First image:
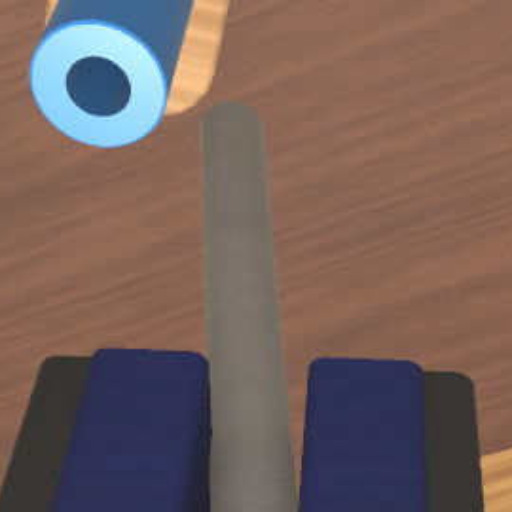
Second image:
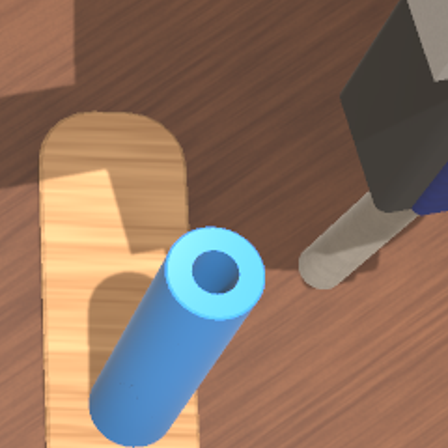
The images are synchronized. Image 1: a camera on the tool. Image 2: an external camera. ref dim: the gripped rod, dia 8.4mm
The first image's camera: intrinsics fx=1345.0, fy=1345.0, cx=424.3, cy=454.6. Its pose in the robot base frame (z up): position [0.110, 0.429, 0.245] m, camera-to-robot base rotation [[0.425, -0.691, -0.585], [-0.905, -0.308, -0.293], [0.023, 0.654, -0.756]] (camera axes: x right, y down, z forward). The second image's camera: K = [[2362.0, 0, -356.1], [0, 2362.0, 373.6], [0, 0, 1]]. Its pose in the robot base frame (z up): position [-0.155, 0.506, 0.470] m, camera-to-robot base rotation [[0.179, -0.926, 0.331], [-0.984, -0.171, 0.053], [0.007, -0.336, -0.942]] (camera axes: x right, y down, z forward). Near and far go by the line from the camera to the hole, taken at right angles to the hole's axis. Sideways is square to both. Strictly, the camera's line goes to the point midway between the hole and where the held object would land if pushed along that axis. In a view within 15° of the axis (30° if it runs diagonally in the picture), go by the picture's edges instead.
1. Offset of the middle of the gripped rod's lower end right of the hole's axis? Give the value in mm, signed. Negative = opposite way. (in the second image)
18.1
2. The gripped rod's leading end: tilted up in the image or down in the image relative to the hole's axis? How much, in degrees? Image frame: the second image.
up, 1.3 degrees
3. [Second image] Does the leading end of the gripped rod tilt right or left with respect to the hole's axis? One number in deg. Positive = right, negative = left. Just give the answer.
-7.0
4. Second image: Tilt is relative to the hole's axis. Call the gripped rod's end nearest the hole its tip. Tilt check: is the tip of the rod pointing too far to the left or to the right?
left
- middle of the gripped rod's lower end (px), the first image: [231, 129]
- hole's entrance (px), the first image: [98, 86]
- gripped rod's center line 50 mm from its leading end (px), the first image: [246, 370]
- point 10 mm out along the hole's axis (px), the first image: [85, 122]
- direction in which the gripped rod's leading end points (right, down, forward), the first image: [-0.13, -0.69, 0.71]
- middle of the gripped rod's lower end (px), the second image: [320, 267]
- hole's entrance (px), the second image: [215, 272]
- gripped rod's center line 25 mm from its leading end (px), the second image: [380, 215]
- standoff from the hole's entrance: 3.0 mm
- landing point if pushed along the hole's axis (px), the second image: [316, 273]
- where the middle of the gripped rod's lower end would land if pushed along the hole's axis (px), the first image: [233, 119]
